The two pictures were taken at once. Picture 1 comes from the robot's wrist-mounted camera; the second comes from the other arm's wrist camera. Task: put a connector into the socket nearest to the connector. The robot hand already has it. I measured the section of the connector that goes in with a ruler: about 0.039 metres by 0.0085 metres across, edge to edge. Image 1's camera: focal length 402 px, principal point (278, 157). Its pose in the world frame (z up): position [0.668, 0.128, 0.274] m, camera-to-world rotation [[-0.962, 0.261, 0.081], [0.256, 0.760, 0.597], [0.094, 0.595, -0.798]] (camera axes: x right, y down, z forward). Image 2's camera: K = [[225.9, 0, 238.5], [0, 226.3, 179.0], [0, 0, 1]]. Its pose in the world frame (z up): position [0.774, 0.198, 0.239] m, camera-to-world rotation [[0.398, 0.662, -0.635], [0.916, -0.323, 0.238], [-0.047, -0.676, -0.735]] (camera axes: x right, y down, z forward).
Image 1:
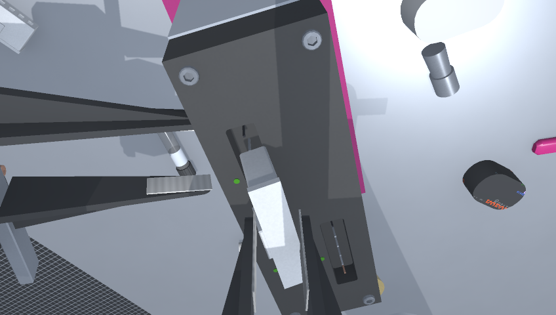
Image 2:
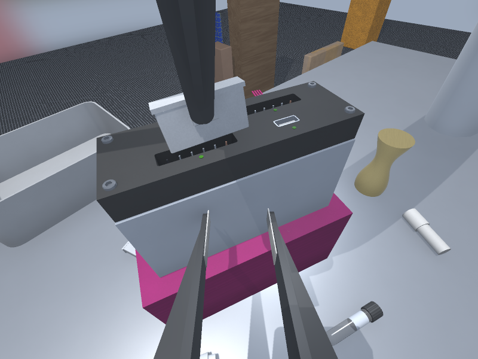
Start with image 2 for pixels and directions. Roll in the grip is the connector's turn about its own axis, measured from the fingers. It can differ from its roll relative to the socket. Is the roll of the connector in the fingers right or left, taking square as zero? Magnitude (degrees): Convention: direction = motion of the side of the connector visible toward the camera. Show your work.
Across its leading end, its midline runs from (170, 149) to (246, 123)
Square in the fingers, that would run from (169, 144) to (248, 127)
So it's rolled about 14° right
Answer: 14 degrees right
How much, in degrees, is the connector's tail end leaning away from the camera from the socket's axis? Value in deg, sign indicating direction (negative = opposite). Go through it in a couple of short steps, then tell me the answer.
If it were straight, the connector would be seen about 54° from end-on
It's seen about 62° from end-on
Its tail end leans 62 - 54 = 8° away from the camera, so its leading end points towards the camera
Answer: 8
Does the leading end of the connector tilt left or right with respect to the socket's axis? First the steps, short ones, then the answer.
Leading end at (209, 136)
10 mm back along its center line: (203, 117)
If it were straight, that would be at (206, 118)
The difference has a component of 2.0 px left
At about 2.23 px/mm, that's 2.0 / 2.23 = 0.9 mm
Its tail end leans asin(0.9 / 10) = 5° that way, so its leading end points right
Answer: Right
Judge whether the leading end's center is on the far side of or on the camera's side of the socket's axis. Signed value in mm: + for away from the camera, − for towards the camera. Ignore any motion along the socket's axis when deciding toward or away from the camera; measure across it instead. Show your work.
Image 2: leading end at (209, 136), socket at (196, 147)
Image 1: leading end at (268, 196), socket at (258, 174)
Let g be the gap along the axis, d the offset away from image 2's camera, and s the offset to the right in image 2
s ≈ 7.0 mm
In image 2 it looks 4.2 mm out along the axis: 0.79 g + 0.62 d - 0.02 s = 4.2
In image 1 it looks 2.8 mm across the axis (right is positive): 1.0 d + 0.04 s = 2.8
Solving: g = 3.5 mm, d = 2.5 mm
Answer: 2.5
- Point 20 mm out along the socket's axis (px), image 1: (261, 218)
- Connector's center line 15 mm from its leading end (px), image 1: (277, 225)
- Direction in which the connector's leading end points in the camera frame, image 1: [-0.21, -0.50, 0.84]
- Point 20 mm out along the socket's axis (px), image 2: (188, 110)
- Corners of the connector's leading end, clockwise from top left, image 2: (168, 145), (243, 120), (249, 127), (171, 154)
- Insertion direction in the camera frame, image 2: [0.05, 0.68, 0.74]
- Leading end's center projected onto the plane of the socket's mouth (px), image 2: (210, 142)
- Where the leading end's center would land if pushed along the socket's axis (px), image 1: (267, 189)
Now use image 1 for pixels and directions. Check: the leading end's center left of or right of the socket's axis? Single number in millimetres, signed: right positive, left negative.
2.7
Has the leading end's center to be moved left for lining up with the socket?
Yes
